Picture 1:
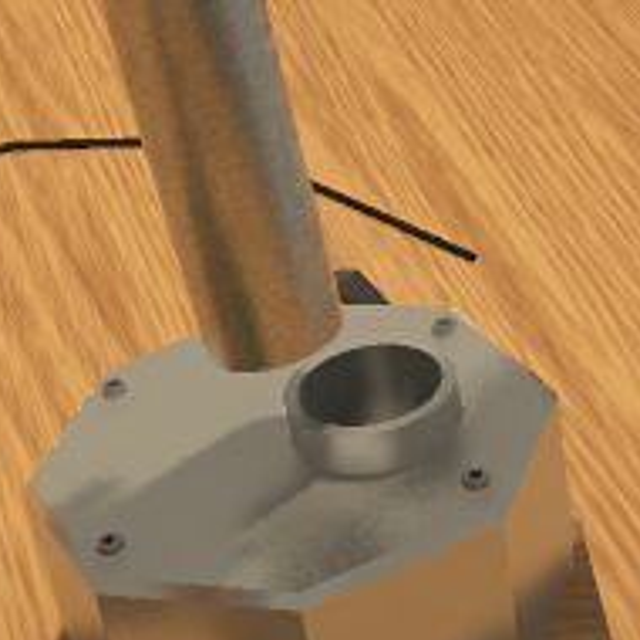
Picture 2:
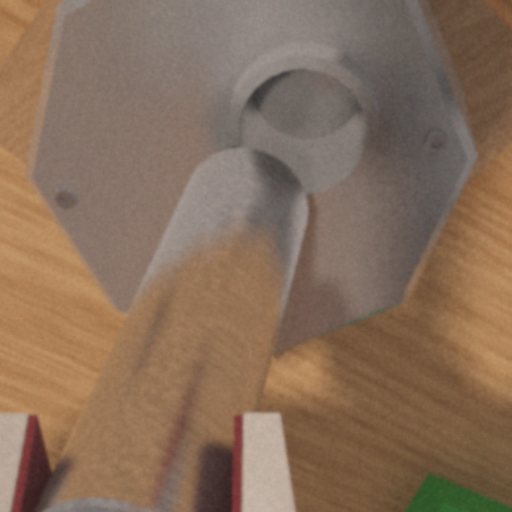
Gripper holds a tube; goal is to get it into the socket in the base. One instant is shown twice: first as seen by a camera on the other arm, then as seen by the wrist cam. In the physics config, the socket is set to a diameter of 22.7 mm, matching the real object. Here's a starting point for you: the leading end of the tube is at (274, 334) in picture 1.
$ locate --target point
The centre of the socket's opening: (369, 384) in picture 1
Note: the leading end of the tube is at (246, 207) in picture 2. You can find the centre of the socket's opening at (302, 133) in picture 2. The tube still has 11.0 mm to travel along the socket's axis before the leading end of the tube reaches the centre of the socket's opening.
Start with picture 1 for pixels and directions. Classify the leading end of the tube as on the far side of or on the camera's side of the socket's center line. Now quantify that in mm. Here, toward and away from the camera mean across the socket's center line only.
1.4 mm to the far side
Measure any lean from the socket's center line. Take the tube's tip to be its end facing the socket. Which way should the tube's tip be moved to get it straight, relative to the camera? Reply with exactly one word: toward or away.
away
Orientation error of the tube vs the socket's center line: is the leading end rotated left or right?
right
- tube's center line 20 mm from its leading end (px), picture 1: (240, 211)
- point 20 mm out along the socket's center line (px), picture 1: (349, 267)
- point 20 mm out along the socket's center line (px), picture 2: (297, 180)
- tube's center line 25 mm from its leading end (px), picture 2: (220, 278)
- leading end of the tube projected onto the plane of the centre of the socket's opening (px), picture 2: (251, 181)
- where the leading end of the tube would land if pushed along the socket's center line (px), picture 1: (287, 396)
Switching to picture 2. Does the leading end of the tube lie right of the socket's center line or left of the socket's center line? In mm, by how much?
7.8 mm left
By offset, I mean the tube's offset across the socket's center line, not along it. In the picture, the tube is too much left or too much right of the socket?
Too much left
